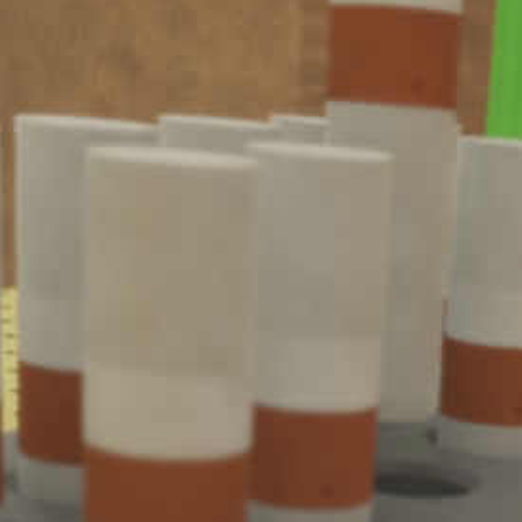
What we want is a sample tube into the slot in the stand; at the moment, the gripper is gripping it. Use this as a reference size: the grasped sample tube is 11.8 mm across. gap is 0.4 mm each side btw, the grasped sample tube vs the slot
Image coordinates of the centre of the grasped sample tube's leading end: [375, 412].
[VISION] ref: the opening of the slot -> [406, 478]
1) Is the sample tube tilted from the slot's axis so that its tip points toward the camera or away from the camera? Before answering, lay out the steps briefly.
If it were straight, the sample tube would be seen about 78° from end-on
It's seen about 81° from end-on
Its back end leans 81 - 78 = 3° away from the camera, so its tip points toward the camera
Final answer: toward
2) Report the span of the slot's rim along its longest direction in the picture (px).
129 px
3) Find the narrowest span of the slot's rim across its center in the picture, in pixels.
31 px
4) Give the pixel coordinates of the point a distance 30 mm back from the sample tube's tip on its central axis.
[391, 87]
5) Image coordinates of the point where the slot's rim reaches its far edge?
[407, 463]
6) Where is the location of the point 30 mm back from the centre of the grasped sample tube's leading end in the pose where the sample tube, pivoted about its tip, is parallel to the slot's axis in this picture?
[396, 87]
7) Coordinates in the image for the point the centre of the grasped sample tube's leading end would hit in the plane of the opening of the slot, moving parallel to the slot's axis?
[372, 472]
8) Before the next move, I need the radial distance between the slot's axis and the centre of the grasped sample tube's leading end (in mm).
3.6 mm
